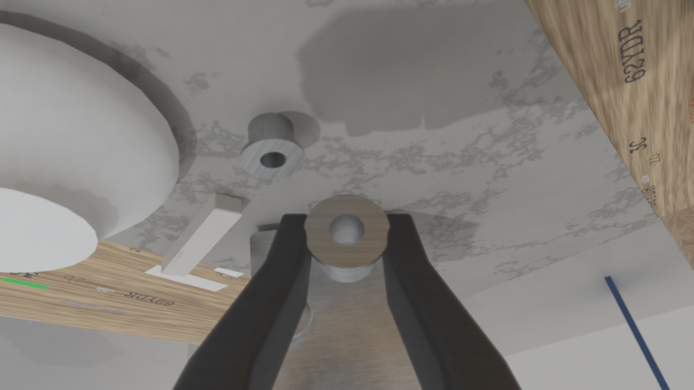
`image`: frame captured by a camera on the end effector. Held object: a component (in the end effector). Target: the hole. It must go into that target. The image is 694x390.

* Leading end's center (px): [347, 255]
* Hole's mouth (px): [287, 313]
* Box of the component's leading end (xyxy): [318, 231, 375, 282]
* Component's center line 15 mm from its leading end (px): [347, 232]
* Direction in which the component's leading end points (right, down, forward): [0.00, 0.58, 0.81]
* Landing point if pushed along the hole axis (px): [341, 325]
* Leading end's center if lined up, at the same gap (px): [269, 238]
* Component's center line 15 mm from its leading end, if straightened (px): [348, 233]
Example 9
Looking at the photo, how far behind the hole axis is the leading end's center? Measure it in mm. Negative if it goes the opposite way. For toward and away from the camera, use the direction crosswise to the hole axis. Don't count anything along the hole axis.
-9.2
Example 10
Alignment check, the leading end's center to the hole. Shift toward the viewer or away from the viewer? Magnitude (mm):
Away, 9.2 mm
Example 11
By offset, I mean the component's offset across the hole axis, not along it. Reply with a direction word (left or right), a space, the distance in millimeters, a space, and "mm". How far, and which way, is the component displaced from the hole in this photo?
right 24.9 mm
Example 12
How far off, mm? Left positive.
-24.9 mm
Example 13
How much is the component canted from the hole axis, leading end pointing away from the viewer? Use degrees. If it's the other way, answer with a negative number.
-2
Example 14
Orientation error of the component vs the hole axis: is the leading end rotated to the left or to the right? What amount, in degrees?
Right, 2°
